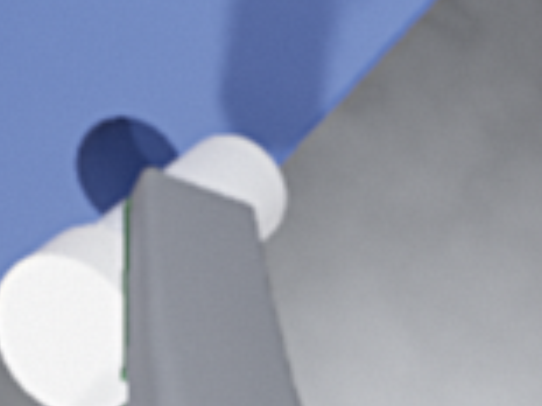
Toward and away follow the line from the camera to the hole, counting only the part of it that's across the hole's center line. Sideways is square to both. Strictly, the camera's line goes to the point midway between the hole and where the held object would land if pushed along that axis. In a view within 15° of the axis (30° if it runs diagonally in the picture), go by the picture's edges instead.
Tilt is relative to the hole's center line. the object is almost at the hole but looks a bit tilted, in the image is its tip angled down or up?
its tip is angled down.
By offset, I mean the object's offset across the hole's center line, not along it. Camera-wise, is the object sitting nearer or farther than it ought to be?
nearer
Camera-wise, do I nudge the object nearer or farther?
farther
